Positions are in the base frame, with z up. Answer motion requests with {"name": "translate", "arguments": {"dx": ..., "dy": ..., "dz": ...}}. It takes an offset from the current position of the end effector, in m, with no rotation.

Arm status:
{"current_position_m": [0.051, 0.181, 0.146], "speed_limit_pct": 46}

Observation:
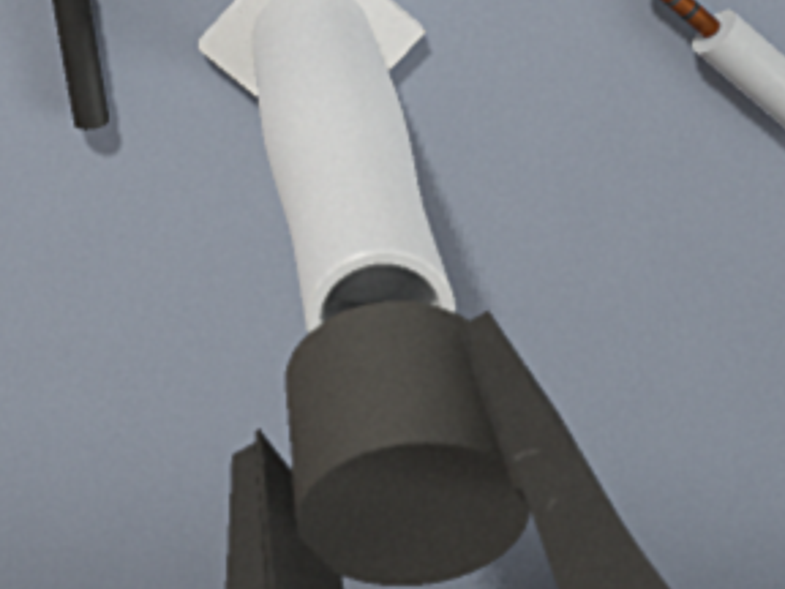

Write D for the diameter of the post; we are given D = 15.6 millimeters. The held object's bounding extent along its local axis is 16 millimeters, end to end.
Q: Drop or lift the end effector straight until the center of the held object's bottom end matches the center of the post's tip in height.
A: {"name": "translate", "arguments": {"dx": 0.000, "dy": 0.000, "dz": -0.013}}
